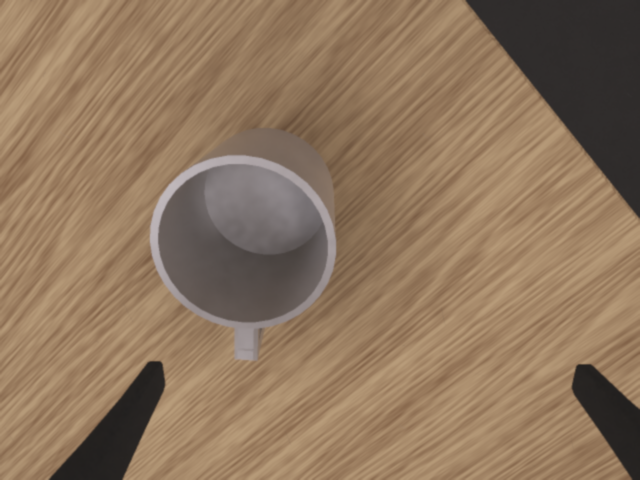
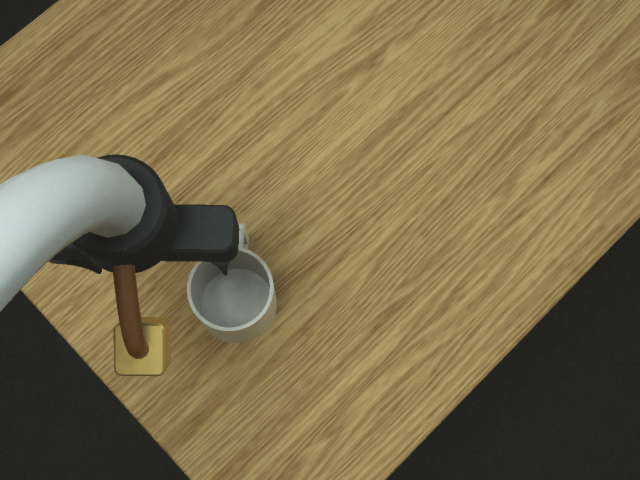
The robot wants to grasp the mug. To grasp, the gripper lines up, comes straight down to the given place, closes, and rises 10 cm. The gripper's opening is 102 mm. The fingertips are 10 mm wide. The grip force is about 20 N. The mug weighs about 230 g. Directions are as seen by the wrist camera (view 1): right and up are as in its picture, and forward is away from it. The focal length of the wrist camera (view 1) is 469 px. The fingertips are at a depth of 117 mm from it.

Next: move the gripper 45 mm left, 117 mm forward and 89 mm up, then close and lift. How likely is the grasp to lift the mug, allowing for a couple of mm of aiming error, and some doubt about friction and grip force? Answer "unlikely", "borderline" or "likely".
unlikely

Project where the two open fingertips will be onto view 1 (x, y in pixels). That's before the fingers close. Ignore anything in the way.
(153, 130) and (356, 129)

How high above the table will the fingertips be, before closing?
43 mm

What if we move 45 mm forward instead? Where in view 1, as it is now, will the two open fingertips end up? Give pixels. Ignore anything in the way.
(207, 337) and (503, 338)

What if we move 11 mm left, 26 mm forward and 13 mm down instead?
(157, 390) and (491, 393)

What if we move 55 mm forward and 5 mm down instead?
(213, 344) and (492, 345)
